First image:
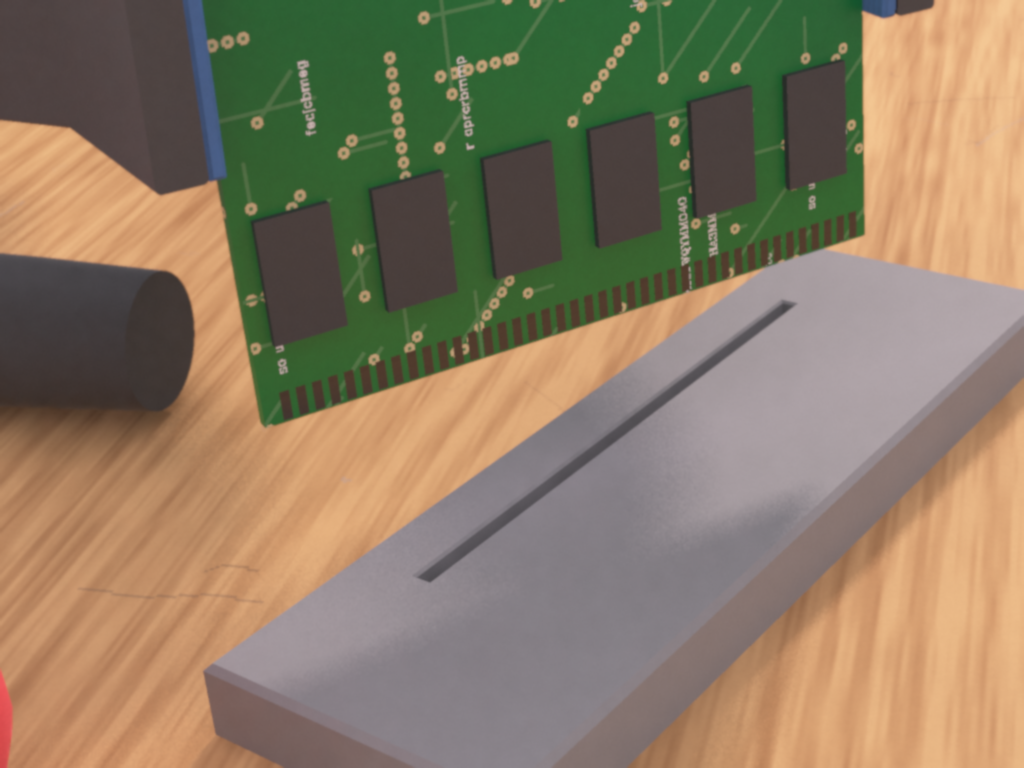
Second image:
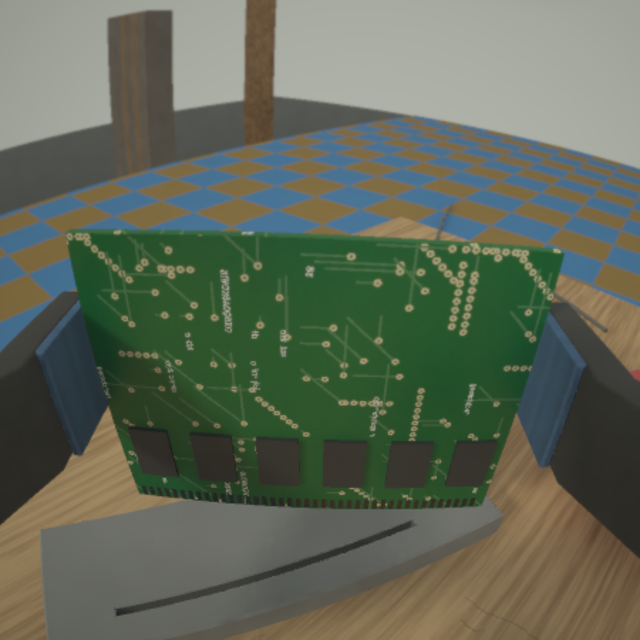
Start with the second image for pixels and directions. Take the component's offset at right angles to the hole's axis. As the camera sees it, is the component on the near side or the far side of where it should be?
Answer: the far side
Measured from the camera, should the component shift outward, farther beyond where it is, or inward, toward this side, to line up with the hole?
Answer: Inward
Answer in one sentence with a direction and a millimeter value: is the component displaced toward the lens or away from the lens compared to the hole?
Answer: It is displaced 6.5 mm away from the lens.
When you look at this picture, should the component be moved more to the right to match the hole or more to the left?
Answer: left
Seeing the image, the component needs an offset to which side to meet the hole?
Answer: The left
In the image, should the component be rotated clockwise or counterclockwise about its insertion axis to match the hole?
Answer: counterclockwise
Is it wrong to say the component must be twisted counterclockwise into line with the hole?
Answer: No
